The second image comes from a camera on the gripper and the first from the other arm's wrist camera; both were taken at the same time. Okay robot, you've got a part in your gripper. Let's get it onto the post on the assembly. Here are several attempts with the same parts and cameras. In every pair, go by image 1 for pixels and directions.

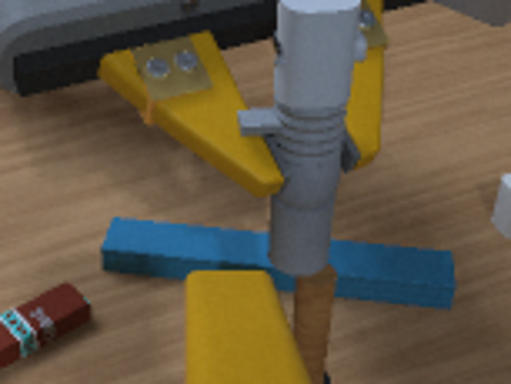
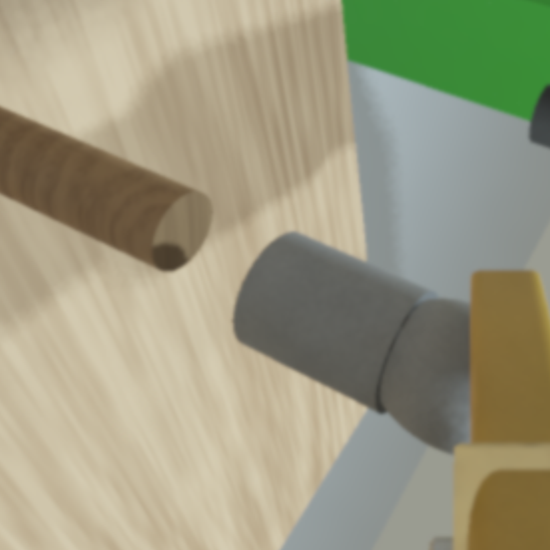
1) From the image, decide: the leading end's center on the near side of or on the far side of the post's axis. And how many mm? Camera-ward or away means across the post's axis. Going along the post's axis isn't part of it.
Near side, 7 mm
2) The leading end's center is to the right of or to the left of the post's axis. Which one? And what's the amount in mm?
Left, 6 mm
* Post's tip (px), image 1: (316, 273)
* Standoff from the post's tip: 11 mm

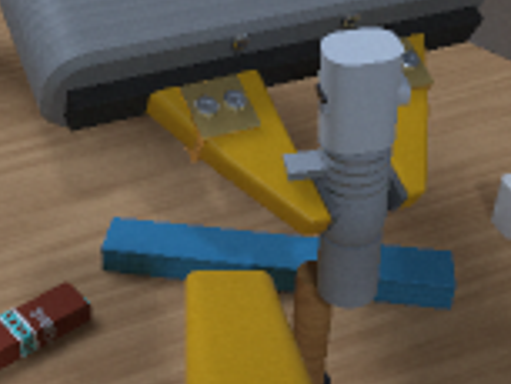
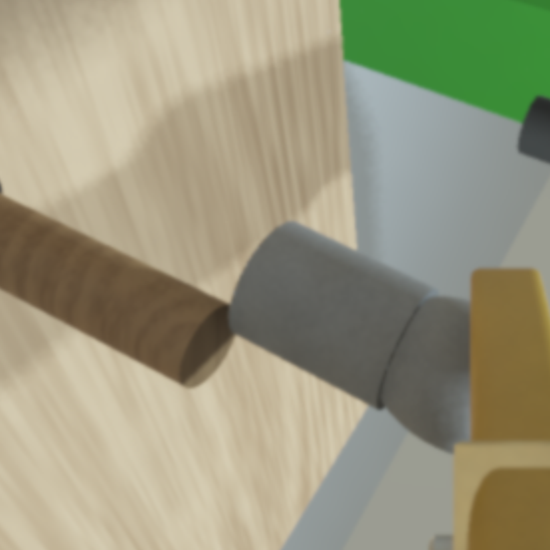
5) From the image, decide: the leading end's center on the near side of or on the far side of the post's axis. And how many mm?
Near side, 7 mm
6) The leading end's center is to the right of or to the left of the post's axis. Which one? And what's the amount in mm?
Right, 9 mm
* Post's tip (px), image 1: (316, 273)
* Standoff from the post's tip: 2 mm

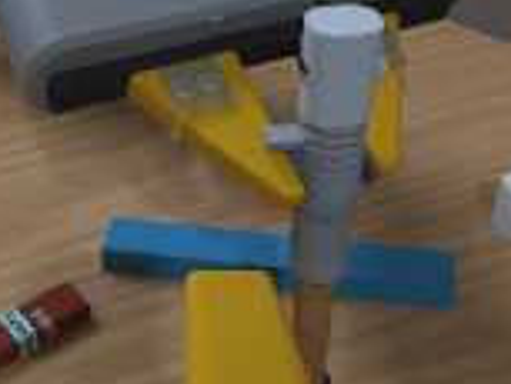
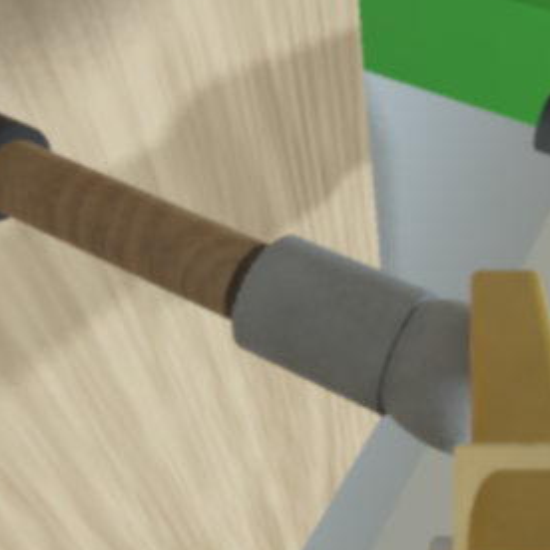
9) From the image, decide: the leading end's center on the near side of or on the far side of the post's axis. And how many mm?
0 mm
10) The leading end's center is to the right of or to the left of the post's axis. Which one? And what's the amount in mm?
0 mm
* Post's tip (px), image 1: (316, 273)
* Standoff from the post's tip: 3 mm

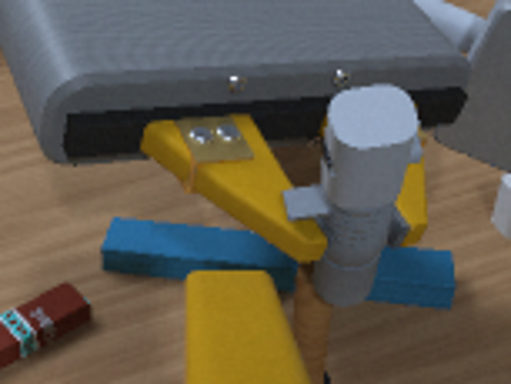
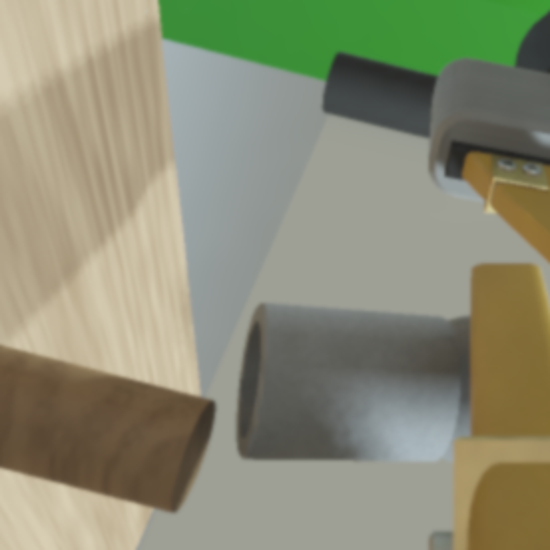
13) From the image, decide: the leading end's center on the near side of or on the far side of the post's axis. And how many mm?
Near side, 5 mm
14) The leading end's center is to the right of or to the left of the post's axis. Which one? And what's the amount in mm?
Right, 8 mm
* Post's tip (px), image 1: (316, 273)
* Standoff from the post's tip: 3 mm
